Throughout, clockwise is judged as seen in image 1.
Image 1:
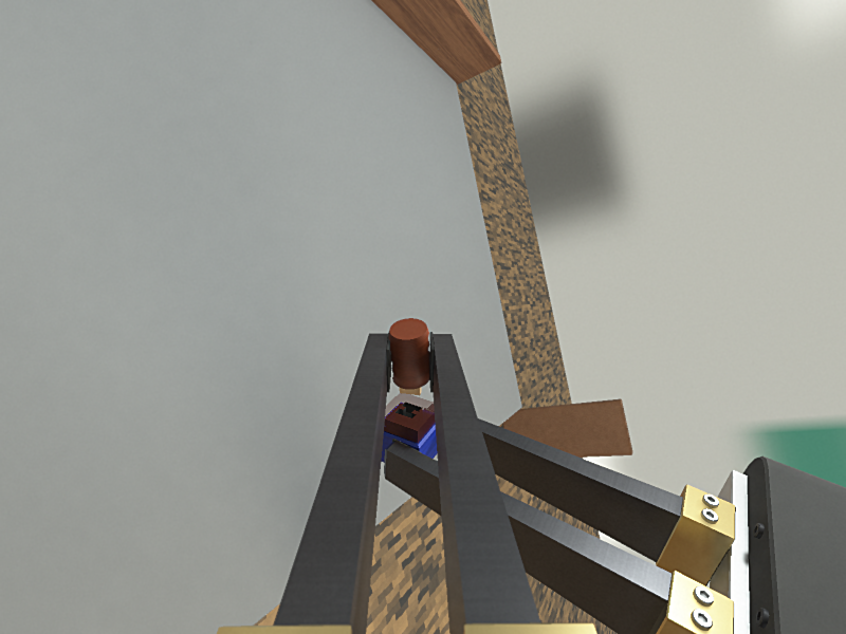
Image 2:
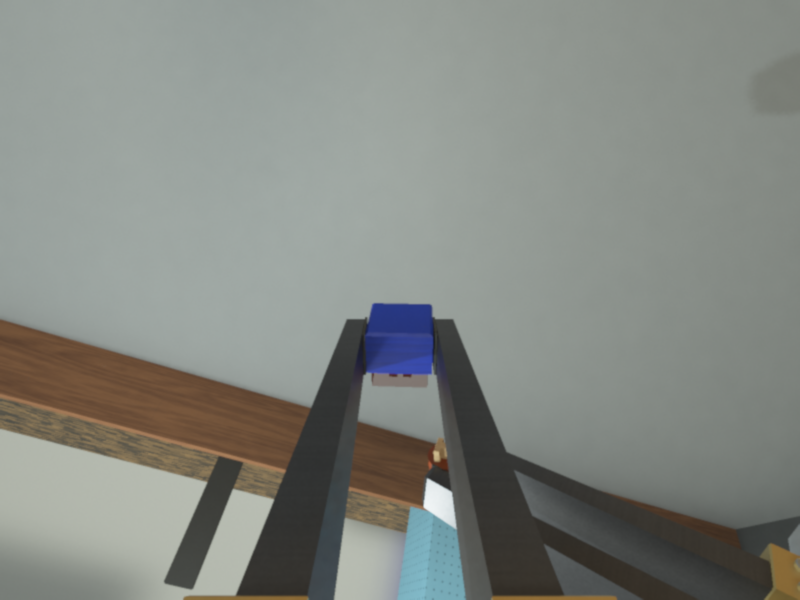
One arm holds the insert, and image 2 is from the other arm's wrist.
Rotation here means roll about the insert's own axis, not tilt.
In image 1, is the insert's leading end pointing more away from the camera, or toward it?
Away
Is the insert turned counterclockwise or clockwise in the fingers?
Clockwise
